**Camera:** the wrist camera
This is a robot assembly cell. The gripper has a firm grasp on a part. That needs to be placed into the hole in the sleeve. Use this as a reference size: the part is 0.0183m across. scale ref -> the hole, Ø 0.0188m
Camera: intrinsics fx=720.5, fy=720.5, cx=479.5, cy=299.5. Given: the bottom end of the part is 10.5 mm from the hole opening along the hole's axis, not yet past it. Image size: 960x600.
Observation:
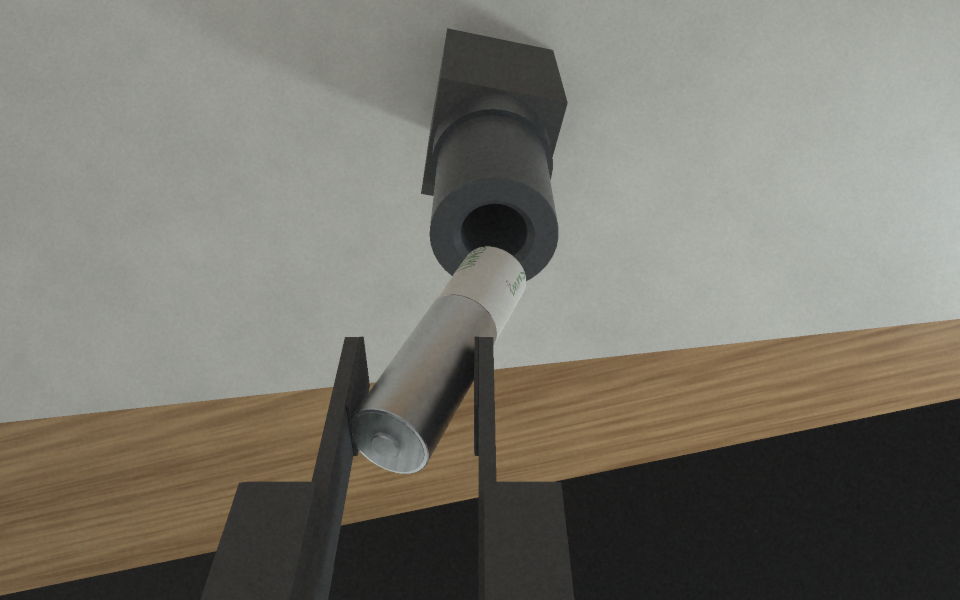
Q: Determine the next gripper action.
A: Tilt the part's back end 21° right, pivoting on its tip. Move the part 5.8 mm to the near side. Then push it straight in.
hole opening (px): (494, 236)
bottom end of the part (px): (494, 275)
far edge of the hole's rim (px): (495, 265)
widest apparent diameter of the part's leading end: 67 px
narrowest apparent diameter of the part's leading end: 52 px
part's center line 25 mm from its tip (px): (460, 328)
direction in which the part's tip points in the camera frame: [0.35, -0.56, 0.75]
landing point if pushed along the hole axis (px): (494, 254)
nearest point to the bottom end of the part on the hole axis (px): (494, 256)
